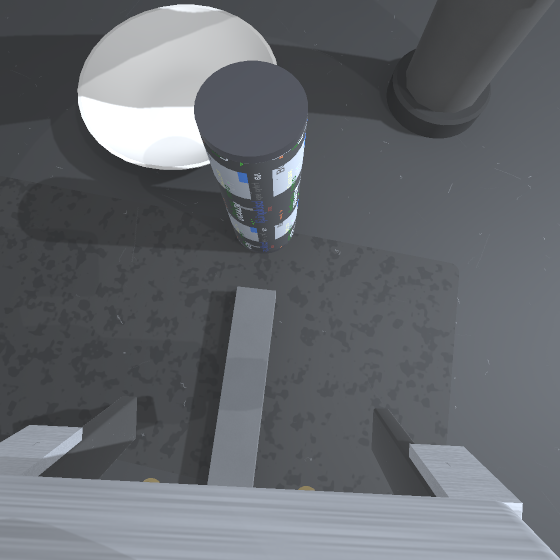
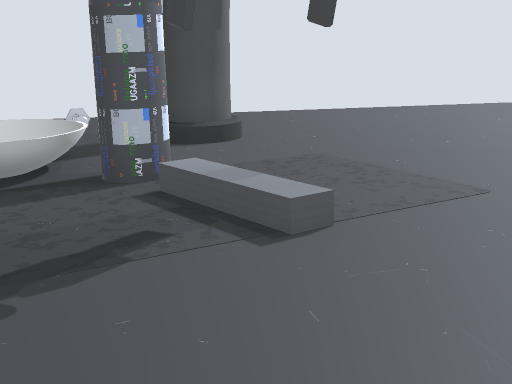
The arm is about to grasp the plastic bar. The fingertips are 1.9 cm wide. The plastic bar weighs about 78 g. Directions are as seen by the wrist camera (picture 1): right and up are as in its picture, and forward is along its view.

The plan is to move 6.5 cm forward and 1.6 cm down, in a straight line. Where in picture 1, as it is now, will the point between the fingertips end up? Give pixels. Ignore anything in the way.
[262, 401]

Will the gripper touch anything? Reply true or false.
false
